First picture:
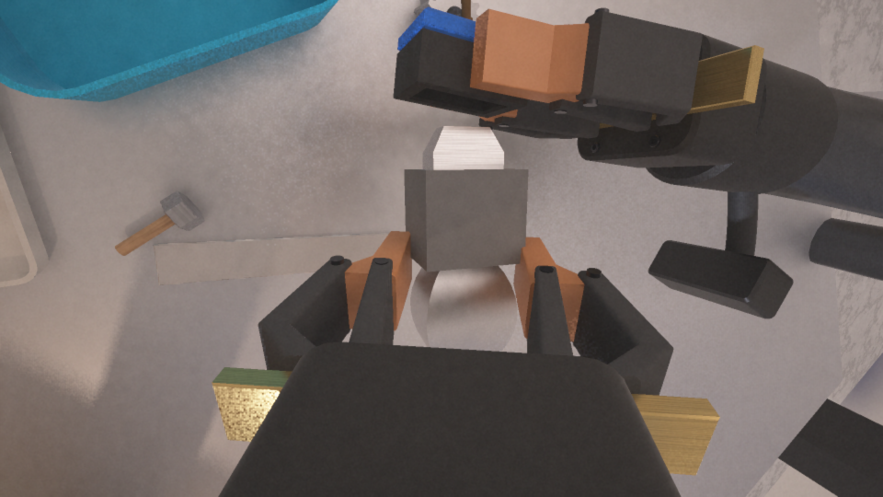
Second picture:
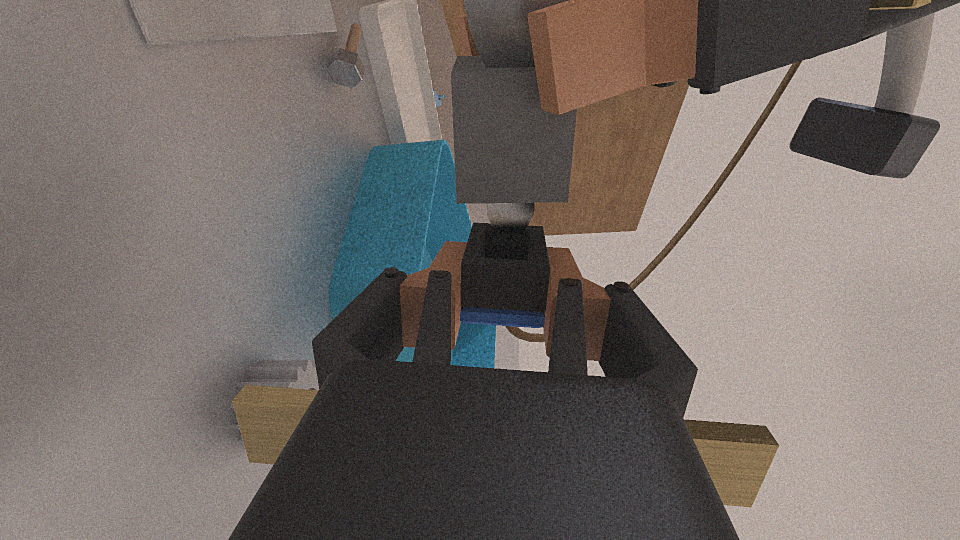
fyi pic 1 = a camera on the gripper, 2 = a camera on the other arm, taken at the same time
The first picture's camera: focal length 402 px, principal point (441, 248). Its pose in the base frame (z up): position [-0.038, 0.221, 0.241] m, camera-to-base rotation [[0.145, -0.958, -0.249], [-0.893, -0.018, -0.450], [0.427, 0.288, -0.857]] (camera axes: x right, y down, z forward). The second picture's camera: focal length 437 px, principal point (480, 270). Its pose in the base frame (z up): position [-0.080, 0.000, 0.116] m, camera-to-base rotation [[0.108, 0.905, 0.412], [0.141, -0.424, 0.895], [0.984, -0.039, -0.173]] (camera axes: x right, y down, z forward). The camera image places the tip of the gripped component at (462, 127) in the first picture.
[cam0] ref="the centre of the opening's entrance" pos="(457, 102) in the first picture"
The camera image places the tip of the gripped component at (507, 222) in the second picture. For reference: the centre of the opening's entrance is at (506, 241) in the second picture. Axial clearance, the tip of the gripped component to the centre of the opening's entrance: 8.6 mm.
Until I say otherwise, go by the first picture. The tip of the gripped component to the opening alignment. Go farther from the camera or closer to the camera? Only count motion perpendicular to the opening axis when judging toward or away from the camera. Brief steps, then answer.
The first picture: leading end at (462, 127), opening at (457, 102)
The second picture: leading end at (507, 222), opening at (506, 241)
Let g be the gap along the axis, d the offset away from the first picture's camera, and s the offset to the right in the first picture
s ≈ 2.9 mm
In the first picture it looks 8.7 mm out along the axis: 0.97 g + 0.23 d = 8.7
In the second picture it looks -0.2 mm across the axis (right is positive): -0.91 d + 0.41 s = -0.2
Solving: g = 8.6 mm, d = 1.5 mm
Answer: closer

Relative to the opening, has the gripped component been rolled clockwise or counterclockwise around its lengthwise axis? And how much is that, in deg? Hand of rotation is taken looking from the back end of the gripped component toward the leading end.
counterclockwise, 5°

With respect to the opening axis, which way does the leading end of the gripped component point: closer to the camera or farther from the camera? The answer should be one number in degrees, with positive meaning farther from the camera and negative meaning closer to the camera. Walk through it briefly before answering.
If it were straight, the gripped component would be seen about 80° from end-on
It's seen about 85° from end-on
Its back end leans 85 - 80 = 5° farther from the camera, so its leading end points closer to the camera
Answer: -5

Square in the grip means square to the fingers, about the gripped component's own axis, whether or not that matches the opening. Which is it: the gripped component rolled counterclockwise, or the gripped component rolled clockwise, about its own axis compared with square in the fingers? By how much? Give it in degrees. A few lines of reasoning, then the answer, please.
Across its leading end, its midline runs from (440, 127) to (484, 128)
Square in the fingers, that would run from (438, 128) to (486, 127)
So it's rolled about 22° clockwise
Answer: clockwise, 22°

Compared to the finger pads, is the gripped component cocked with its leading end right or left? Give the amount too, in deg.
left, 2°

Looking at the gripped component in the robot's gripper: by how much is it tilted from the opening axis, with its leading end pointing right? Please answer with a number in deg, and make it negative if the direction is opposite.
-6

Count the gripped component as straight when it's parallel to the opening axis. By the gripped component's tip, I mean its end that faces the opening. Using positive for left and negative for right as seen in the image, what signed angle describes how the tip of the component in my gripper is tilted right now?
6°
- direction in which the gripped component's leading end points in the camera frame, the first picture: [0.00, -0.98, -0.20]
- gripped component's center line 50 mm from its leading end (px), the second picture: (510, 66)
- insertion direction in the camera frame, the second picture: [-0.03, 0.91, 0.41]
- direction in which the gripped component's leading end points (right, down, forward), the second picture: [0.01, 0.85, 0.53]
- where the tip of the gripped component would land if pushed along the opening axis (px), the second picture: (506, 245)
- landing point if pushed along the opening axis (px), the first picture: (465, 104)

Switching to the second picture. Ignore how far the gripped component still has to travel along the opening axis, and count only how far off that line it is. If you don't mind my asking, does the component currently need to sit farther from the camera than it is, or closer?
farther

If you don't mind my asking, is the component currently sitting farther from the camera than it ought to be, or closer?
closer

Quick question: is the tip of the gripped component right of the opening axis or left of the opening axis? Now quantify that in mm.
left, 0.2 mm
